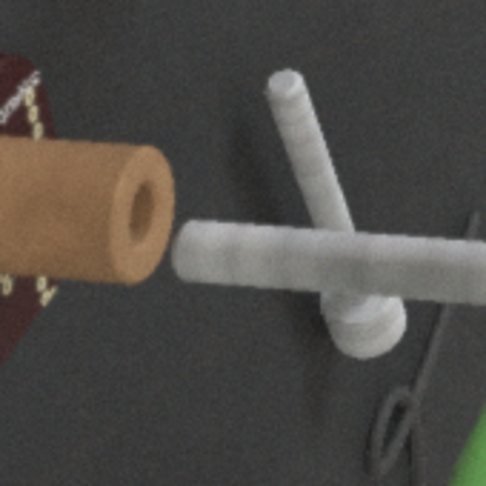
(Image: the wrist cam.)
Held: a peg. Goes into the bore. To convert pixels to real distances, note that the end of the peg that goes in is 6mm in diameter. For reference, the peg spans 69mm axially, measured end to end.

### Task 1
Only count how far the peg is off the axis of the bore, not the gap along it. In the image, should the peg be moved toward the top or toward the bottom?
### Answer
Top
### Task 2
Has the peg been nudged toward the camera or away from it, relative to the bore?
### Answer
Toward it
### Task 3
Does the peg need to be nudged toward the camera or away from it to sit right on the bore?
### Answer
Away from it
